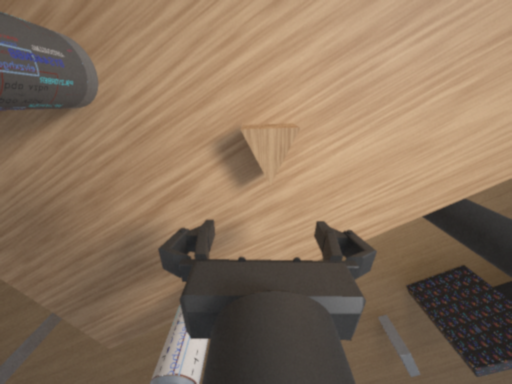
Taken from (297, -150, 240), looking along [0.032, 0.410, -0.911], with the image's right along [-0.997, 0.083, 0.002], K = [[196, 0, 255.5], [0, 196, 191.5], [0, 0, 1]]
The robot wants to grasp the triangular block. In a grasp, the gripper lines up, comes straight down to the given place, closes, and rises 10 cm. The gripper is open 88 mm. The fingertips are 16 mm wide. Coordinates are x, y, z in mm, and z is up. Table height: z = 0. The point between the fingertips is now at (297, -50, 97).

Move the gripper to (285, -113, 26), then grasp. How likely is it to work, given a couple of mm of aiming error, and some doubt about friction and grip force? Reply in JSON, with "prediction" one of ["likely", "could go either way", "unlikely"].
{"prediction": "could go either way"}

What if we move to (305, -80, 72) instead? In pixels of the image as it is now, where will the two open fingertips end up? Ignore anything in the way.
(206, 186) and (300, 187)

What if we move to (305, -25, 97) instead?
(210, 250) and (304, 251)

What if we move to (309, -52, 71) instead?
(207, 212) and (296, 213)

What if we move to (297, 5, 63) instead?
(228, 250) and (305, 251)

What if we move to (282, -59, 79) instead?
(232, 207) and (326, 209)

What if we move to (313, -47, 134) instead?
(182, 262) and (306, 264)

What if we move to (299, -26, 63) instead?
(222, 227) and (303, 229)

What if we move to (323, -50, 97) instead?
(185, 229) and (285, 231)
